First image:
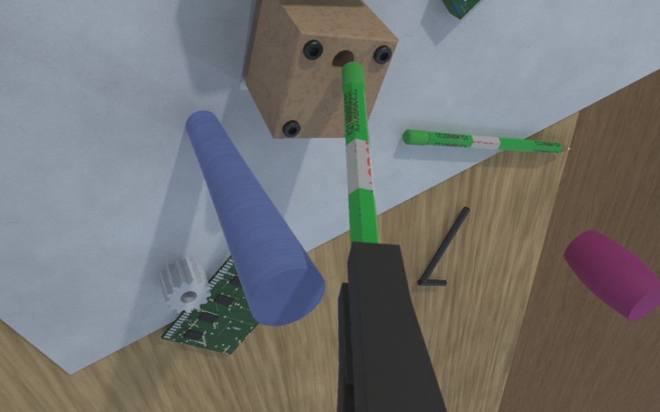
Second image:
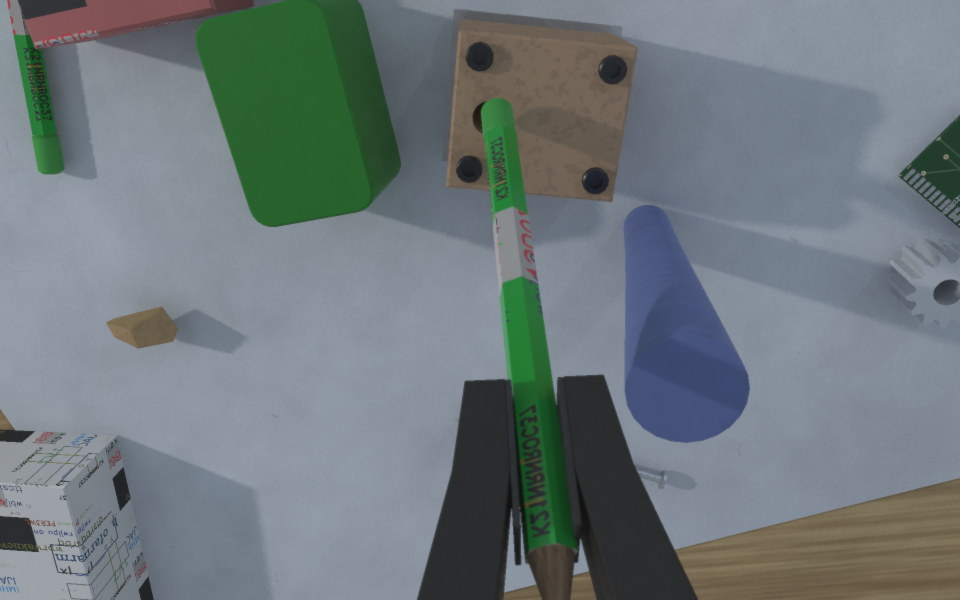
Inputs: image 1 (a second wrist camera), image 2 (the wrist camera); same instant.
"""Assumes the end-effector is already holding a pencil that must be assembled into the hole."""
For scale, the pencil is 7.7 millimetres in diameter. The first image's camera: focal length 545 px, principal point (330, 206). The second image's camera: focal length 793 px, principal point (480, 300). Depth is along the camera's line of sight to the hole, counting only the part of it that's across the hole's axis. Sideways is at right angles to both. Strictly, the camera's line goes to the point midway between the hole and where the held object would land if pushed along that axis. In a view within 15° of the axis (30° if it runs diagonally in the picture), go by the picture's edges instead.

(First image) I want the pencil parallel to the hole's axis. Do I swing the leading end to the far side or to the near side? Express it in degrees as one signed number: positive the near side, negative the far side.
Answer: 13
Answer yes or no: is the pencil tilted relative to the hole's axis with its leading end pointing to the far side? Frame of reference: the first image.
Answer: Yes
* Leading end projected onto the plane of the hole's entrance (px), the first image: (348, 65)
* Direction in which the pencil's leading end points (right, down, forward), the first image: [-0.01, -0.72, 0.70]
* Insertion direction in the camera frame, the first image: [-0.37, -0.68, 0.63]
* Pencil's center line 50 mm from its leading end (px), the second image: (513, 245)
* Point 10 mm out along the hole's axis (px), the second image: (489, 126)
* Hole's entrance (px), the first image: (343, 61)
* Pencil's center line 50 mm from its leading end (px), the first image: (359, 165)
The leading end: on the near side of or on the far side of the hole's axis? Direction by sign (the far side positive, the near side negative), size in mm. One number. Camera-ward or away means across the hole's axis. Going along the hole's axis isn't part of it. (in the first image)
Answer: 3
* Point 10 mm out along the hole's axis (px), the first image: (354, 76)
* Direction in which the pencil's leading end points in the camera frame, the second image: [-0.05, -0.70, 0.71]
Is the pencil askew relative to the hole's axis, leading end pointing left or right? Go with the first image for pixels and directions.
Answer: Right
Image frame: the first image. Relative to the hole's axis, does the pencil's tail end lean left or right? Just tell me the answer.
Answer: Left
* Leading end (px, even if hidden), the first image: (352, 70)
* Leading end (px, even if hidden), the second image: (496, 110)
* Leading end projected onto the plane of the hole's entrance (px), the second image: (496, 107)
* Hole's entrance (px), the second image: (489, 118)
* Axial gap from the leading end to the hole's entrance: 3 mm
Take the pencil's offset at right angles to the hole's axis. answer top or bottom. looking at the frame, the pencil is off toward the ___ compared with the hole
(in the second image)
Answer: top
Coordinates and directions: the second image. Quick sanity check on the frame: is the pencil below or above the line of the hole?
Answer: Above
